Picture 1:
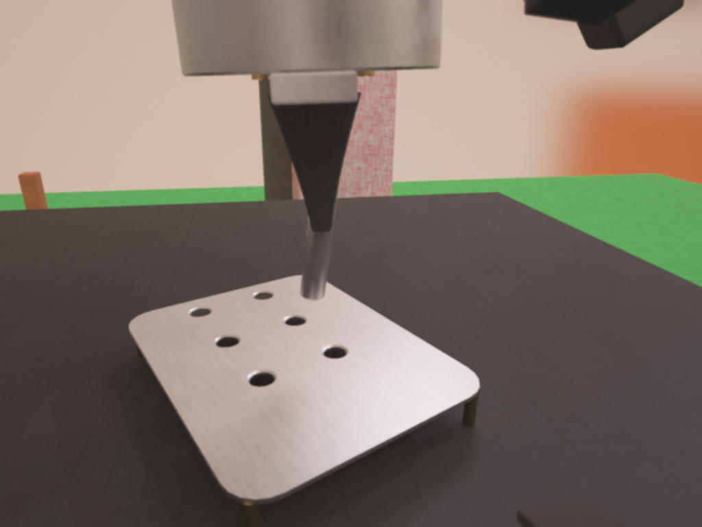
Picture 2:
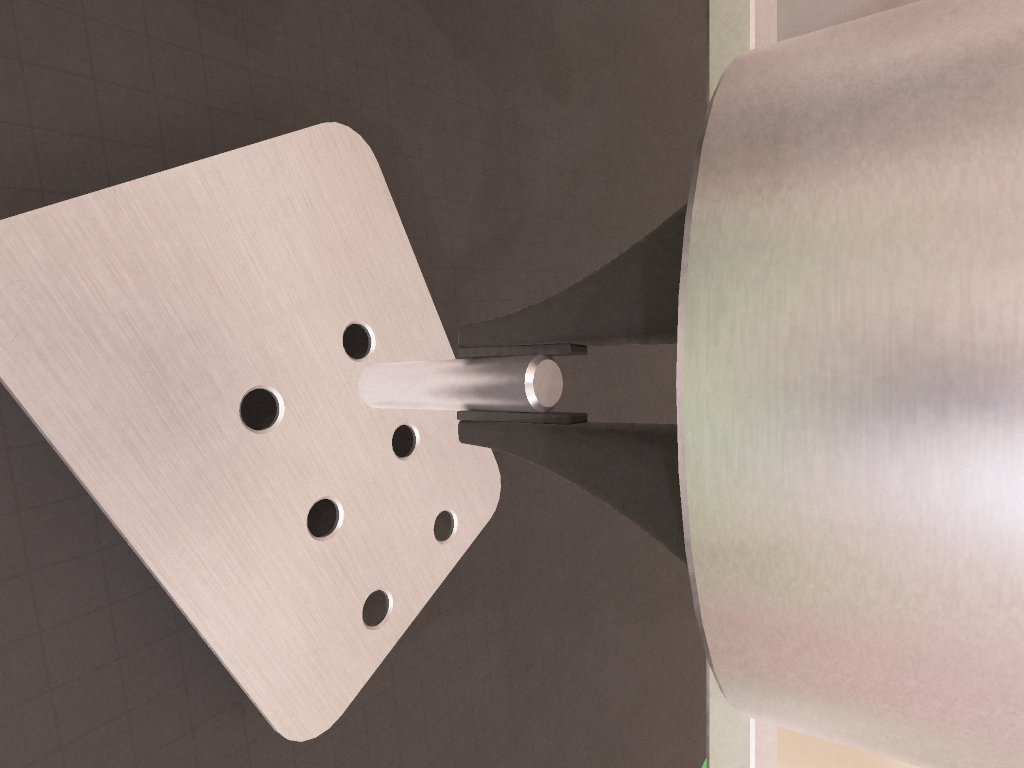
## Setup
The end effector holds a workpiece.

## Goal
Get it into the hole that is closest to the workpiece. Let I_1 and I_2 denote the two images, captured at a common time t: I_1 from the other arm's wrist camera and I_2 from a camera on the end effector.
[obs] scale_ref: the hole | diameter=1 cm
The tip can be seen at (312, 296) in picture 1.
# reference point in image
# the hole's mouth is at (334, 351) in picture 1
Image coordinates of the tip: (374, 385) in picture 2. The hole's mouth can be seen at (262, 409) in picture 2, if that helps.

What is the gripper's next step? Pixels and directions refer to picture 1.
Tilt the workpiece's rear end 7 degrees left, pivoting on its tip. Move the workpiece 9.1 mm right and 5.6 mm farther from the camera. Then push it straight in.
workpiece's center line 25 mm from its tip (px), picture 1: (319, 236)
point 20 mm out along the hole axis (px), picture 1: (334, 309)
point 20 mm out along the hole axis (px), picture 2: (315, 411)
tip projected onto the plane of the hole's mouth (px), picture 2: (296, 386)
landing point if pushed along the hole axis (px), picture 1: (313, 359)
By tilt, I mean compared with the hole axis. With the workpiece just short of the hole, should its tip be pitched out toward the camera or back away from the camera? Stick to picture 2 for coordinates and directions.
Out toward the camera
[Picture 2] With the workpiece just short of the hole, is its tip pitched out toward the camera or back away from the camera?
Back away from the camera
